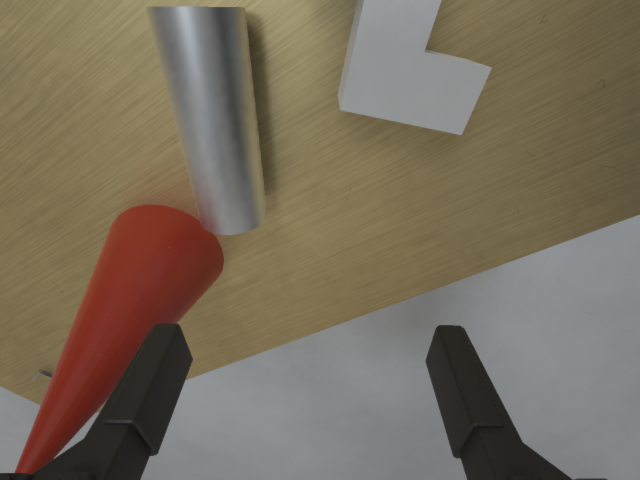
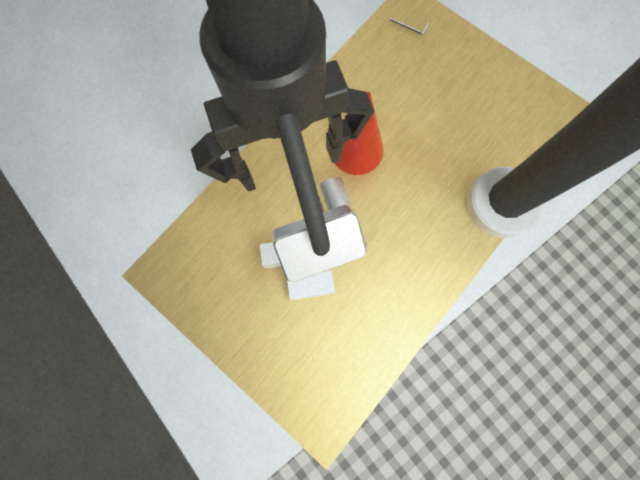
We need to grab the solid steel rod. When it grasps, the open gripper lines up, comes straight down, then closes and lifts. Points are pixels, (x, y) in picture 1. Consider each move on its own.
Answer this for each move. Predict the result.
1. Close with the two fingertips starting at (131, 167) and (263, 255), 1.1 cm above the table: It slips out as the fingers close.
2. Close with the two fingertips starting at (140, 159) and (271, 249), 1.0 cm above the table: It slips out as the fingers close.
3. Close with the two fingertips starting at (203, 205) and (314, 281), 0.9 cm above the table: A finger hits the solid steel rod on the way in.
